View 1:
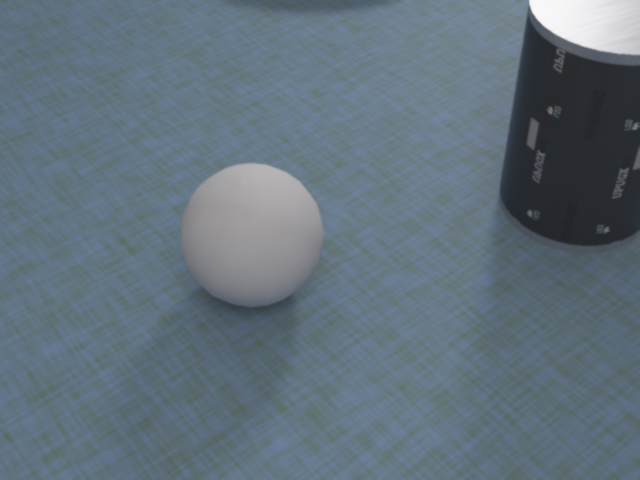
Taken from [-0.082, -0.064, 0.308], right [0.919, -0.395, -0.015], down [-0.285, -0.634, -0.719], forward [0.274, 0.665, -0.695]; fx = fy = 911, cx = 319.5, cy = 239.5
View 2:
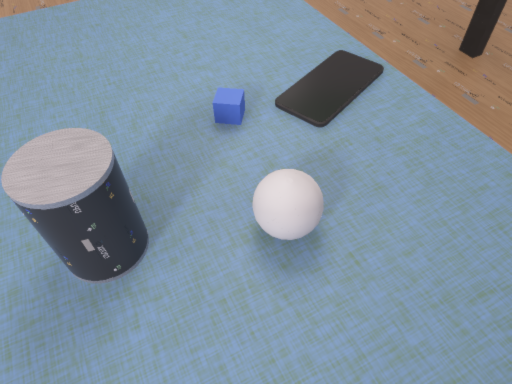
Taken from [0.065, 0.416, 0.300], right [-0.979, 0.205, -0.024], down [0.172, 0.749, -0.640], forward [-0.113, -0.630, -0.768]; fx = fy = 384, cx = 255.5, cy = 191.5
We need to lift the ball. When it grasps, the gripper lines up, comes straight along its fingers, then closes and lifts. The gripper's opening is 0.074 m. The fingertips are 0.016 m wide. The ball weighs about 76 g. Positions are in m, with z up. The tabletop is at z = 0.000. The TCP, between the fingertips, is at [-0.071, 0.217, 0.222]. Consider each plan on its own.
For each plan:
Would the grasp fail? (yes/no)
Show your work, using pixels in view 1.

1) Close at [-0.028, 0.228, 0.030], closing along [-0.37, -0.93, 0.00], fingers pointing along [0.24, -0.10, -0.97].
Open fingertips: [189, 184] and [175, 301]
Their height above the table: 0.030 m
Way in: clear.
The fingers overlap it by 0.015 m from their tips.
They meet a corner or a slope.
That's too steep for friction to hold.
Answer: yes

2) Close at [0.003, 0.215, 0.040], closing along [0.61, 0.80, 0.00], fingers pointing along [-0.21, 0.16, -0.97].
Open fingertips: [230, 280] and [280, 167]
Their height above the table: 0.040 m
Way in: clear.
The fingers overlap it by 0.022 m from their tips.
Width at the pads: 0.058 m
Once gripped, the pads press on it about 10° from head-on.
Weight: about 76 g
Center of mass: [252, 235]
The pads can hold that.
Answer: no

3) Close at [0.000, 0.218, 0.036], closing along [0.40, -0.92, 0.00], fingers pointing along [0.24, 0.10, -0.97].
Open fingertips: [192, 187] and [308, 265]
Their height above the table: 0.036 m
Way in: clear.
The fingers overlap it by 0.026 m from their tips.
Width at the pads: 0.060 m
Once gripped, the pads press on it about 10° from head-on.
Weight: about 76 g
Center of mass: [252, 235]
The pads can hold that.
Answer: no

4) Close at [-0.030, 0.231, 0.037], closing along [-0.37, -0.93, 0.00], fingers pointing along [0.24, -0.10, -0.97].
Open fingertips: [181, 169] and [165, 285]
Their height above the table: 0.037 m
Way in: clear.
The fingers overlap it by 0.006 m from their tips.
They only catch its edge, so the first finger pushes it aside.
Answer: yes

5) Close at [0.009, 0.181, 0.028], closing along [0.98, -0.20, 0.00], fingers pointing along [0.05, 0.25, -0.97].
Open fingertips: [212, 301] and [385, 273]
Their height above the table: 0.028 m
Way in: clear.
The fingers overlap it by 0.015 m from their tips.
They only catch its edge, so the first finger pushes it aside.
Answer: yes

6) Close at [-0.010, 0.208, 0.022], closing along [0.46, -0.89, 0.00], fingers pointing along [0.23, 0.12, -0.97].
Open fingertips: [176, 231] and [300, 307]
Their height above the table: 0.022 m
Way in: clear.
The fingers overlap it by 0.035 m from their tips.
Width at the pads: 0.060 m
Once gripped, the pads press on it about 10° from head-on.
Weight: about 76 g
Center of mass: [252, 235]
The pads can hold that.
Answer: no
